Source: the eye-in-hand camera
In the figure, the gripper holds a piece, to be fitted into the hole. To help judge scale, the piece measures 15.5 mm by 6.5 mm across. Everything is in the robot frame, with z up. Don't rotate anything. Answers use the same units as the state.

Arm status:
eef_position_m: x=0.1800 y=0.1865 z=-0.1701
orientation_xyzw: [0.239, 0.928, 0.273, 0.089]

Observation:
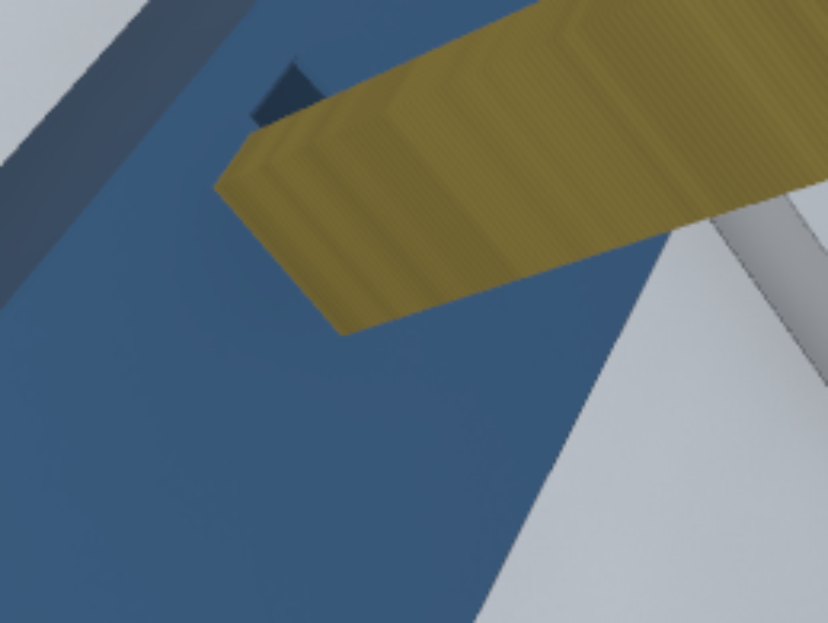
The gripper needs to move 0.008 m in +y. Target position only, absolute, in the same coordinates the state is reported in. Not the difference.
x=0.1800 y=0.1945 z=-0.1701

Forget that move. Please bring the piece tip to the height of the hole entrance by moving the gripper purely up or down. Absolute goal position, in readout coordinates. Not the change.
x=0.1800 y=0.1865 z=-0.1759

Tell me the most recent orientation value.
[0.239, 0.928, 0.273, 0.089]
